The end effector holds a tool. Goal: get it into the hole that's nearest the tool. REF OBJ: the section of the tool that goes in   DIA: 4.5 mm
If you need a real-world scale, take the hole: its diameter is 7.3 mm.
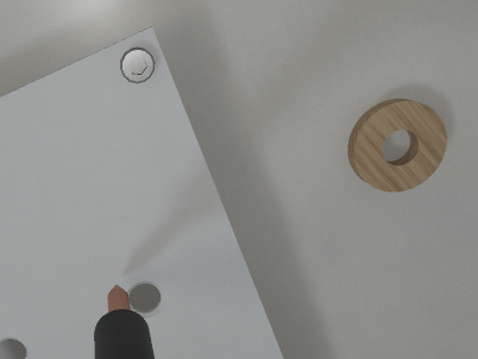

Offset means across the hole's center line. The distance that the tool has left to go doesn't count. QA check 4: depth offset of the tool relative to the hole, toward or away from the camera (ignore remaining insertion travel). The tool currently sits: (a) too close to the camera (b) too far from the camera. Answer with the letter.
a

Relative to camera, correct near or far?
Far

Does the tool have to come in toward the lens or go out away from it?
out

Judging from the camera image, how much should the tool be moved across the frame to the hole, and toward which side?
5.9 mm toward the right

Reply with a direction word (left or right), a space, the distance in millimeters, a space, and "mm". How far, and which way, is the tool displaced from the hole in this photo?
left 5.9 mm
